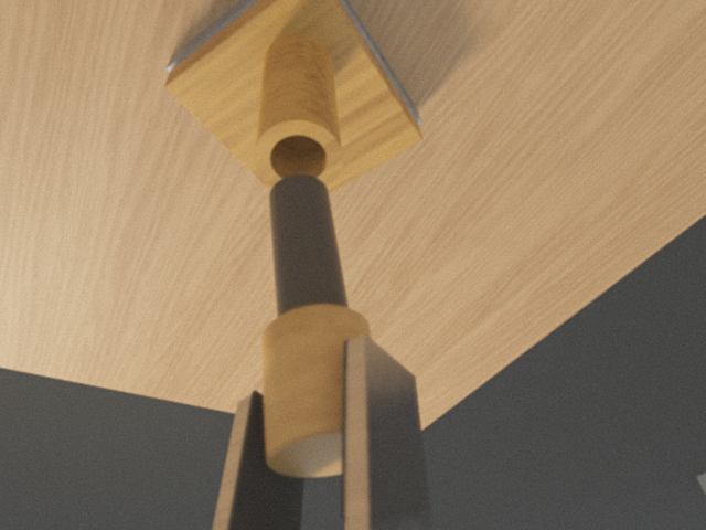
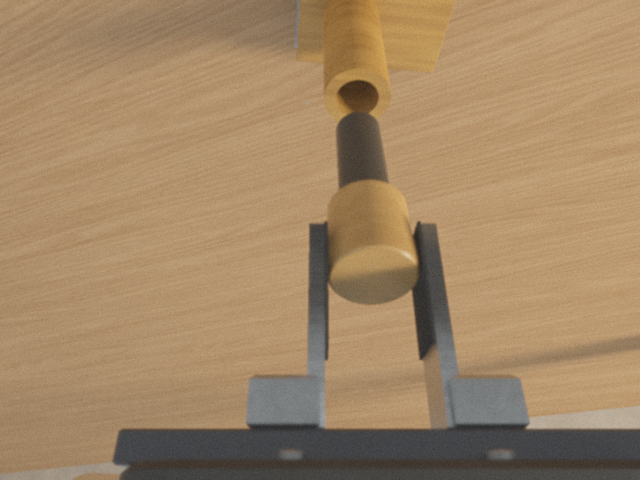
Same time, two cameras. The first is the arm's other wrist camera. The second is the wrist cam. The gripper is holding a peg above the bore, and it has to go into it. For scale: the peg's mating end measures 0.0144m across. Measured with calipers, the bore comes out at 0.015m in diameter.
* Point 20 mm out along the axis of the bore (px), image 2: [360, 136]
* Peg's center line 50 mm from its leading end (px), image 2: [369, 236]
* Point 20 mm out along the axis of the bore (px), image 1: [298, 208]
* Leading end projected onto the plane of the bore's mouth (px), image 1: [298, 156]
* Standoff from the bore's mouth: 15 mm
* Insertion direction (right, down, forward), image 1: [-0.07, -0.71, 0.70]
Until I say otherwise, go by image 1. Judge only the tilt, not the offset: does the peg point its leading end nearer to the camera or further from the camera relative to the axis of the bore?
Nearer
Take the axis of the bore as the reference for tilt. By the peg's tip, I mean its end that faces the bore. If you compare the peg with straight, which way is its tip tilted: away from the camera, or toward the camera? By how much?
Toward the camera, 5 degrees
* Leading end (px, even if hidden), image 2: [357, 128]
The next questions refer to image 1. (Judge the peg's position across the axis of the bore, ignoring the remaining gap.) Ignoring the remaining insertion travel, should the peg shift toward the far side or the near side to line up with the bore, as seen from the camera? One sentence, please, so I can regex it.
It should shift toward the far side.
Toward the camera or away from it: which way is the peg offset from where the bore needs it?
Toward
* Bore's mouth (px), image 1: [298, 159]
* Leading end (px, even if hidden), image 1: [298, 192]
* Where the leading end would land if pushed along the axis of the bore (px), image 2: [355, 100]
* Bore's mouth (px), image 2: [357, 98]
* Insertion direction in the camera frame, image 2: [0.00, -0.79, 0.61]
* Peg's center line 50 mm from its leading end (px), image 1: [321, 381]
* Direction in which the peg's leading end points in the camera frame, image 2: [0.00, -0.71, 0.70]
